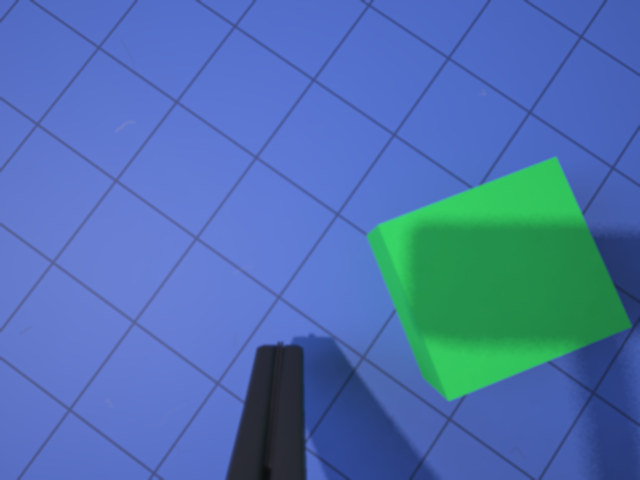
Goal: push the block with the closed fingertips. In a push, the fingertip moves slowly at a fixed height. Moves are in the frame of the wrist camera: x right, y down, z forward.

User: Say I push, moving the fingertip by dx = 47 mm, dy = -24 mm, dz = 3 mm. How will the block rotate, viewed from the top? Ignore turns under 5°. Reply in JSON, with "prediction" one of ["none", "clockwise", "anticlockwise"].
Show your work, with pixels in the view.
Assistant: The push goes from (281, 357) to (454, 266).
In the view, it goes mostly right.
The center of mass is at (484, 276).
The push's line passes above the center of mass.
Pushing right, above the center of mass, turns it clockwise.
Answer: {"prediction": "clockwise"}
